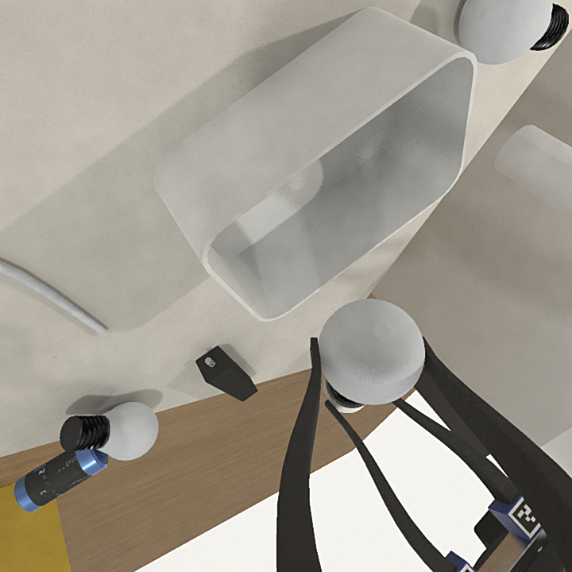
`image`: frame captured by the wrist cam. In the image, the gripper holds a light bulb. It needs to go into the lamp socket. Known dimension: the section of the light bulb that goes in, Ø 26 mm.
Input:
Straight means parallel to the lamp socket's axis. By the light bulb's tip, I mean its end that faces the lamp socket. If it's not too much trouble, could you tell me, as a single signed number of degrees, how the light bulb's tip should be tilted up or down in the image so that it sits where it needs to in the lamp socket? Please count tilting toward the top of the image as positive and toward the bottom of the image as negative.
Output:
+4°
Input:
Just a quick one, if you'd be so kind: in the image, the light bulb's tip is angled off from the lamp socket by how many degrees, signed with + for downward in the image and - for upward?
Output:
+4°
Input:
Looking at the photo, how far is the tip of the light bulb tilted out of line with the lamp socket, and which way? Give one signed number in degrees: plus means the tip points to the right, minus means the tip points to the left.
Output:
-3°
